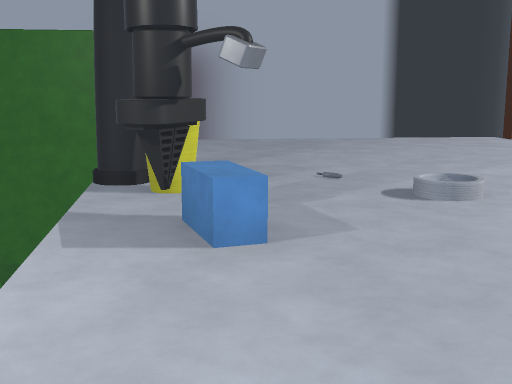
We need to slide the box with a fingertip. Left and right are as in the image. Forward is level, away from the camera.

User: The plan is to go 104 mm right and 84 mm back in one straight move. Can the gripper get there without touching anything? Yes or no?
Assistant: No
